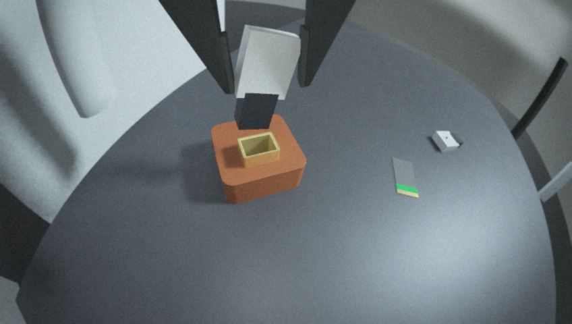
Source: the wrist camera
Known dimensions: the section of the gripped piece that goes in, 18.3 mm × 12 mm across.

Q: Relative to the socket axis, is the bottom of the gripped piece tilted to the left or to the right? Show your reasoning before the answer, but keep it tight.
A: Bottom at (250, 123)
50 mm back along its center line: (272, 40)
If it were straight, that would be at (252, 40)
The difference has a component of 20.3 px to the right
At about 2.21 px/mm, that's 20.3 / 2.21 = 9.2 mm
Its back end leans asin(9.2 / 50) = 11° that way, so its bottom points to the left
Answer: left

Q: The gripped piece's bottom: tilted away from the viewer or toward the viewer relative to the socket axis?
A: toward

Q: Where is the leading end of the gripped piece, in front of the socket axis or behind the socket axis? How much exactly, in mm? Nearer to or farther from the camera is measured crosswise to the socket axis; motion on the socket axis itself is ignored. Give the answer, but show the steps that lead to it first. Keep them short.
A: Bottom at (250, 123), socket at (258, 144)
Gap along the axis ≈ 18.6 mm
Pushed straight in, it lands at (251, 145)
Its miss has a component of 0.8 px toward the viewer
Scale that way ≈ 1.13 px/mm
Offset = 0.8 / 1.13 = 0.7 mm
Answer: in front, 0.7 mm

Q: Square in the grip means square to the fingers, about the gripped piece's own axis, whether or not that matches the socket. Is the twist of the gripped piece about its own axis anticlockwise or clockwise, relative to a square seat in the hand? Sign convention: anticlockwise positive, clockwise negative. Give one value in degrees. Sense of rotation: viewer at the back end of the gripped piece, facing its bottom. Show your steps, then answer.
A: Across its bottom, its midline runs from (236, 123) to (264, 123)
Square in the fingers, that would run from (236, 121) to (265, 125)
So it's rolled about 14° anticlockwise
Answer: +14

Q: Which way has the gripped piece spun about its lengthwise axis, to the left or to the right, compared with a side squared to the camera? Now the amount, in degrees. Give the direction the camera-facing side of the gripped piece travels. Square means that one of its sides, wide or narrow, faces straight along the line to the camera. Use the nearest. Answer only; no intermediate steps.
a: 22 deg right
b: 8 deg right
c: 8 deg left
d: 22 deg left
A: a
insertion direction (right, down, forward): [-0.12, 0.60, 0.79]
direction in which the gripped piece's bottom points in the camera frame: [-0.29, 0.68, 0.68]
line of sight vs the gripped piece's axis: 55 deg
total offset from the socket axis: 4.8 mm
